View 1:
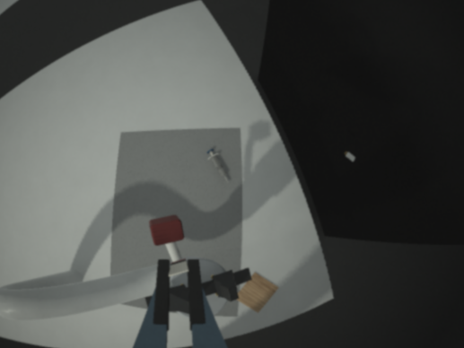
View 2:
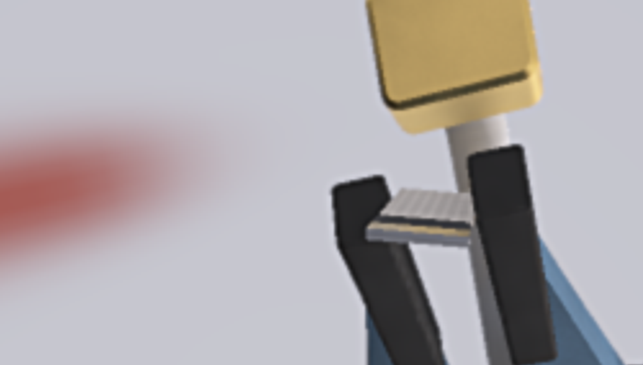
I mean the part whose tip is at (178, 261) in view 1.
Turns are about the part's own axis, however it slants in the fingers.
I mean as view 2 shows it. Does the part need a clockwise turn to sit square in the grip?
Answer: No
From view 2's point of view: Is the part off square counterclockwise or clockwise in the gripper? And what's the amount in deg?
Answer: Clockwise, 17°
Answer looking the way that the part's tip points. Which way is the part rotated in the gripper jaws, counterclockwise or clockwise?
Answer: Counterclockwise
